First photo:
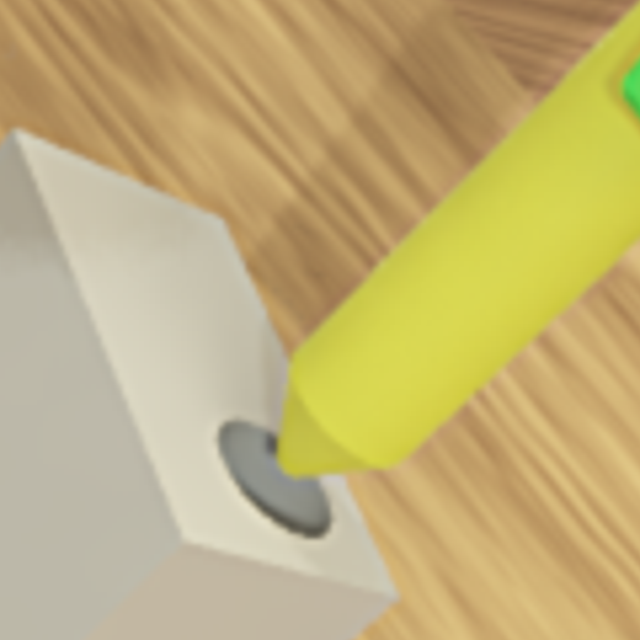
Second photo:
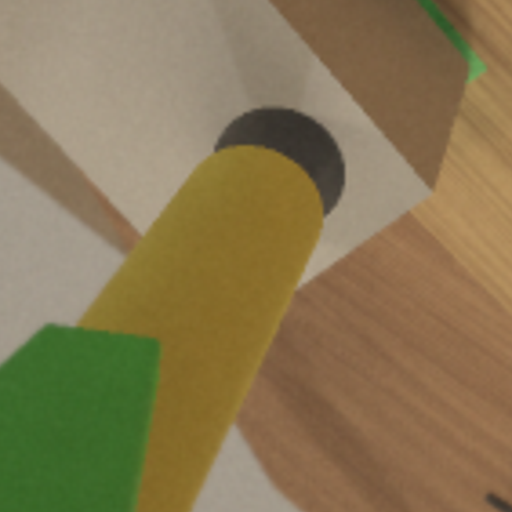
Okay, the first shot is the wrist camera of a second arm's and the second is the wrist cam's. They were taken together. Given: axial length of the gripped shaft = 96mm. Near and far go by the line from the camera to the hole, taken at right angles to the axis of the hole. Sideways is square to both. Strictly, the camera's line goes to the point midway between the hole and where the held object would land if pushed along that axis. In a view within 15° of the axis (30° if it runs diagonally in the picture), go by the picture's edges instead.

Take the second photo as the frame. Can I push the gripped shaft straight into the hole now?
Yes. It's lined up and straight, so push it straight in.
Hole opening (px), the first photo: (275, 478)
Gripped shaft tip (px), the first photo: (288, 465)
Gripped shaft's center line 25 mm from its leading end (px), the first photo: (404, 352)
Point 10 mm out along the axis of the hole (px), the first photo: (320, 435)
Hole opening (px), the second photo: (278, 169)
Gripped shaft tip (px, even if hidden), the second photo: (273, 176)
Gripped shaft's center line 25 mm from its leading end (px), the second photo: (230, 248)
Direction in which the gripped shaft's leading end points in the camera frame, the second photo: [0.07, -0.31, 0.95]
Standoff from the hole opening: 3.0 mm
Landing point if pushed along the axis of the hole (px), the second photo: (278, 169)
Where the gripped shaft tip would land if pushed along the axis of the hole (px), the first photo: (275, 478)
